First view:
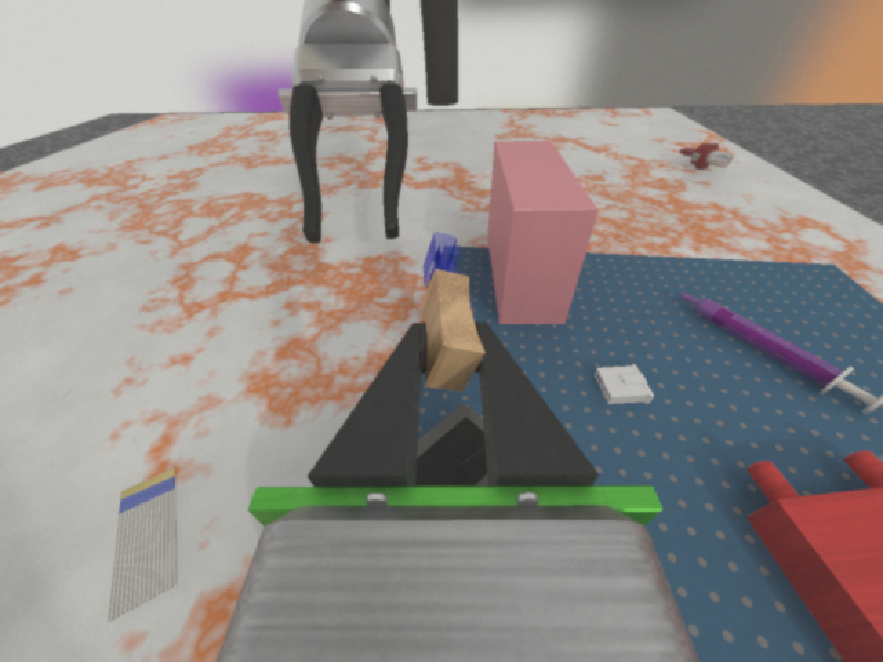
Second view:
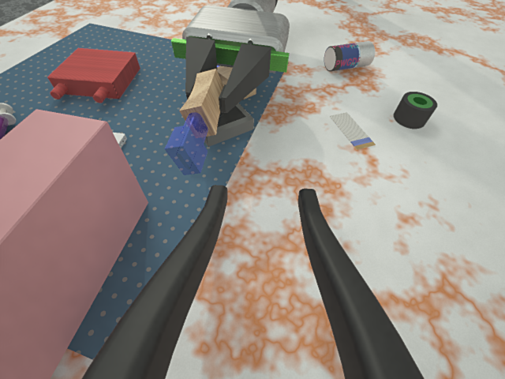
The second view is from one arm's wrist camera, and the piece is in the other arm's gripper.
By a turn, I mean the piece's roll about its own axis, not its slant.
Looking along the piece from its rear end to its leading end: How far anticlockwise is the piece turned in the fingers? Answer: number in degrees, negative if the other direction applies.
-19
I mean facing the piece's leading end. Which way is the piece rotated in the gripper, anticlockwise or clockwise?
anticlockwise
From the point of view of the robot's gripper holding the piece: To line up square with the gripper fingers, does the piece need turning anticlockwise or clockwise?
anticlockwise
